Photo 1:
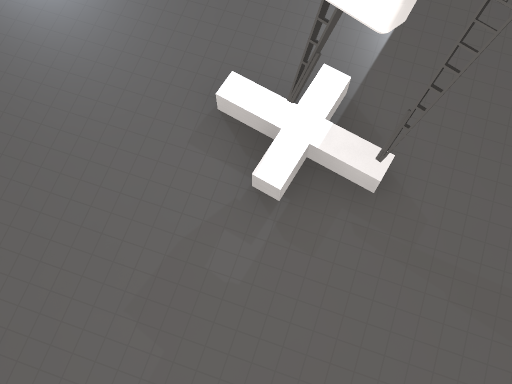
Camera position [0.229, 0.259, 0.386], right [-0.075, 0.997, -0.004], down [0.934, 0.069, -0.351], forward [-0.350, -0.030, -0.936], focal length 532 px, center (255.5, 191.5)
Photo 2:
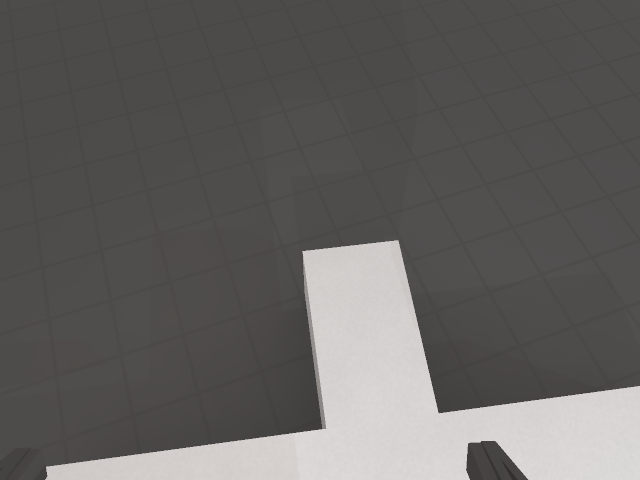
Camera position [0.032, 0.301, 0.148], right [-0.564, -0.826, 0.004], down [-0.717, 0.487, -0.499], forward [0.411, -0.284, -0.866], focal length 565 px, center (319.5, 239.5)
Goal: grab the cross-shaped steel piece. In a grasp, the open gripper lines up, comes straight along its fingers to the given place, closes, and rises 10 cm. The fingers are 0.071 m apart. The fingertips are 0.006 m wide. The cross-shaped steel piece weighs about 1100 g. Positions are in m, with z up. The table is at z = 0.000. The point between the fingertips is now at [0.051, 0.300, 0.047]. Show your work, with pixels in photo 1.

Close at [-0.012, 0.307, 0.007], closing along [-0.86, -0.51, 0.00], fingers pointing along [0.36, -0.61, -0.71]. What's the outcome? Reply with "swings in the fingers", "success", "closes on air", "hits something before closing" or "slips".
Open fingertips: [316, 52] and [359, 119]
Their height above the table: 0.007 m
Way in: clear.
The fingers overlap it by 0.010 m from their tips.
They meet a corner or a slope.
That's too steep for friction to hold.
Answer: slips
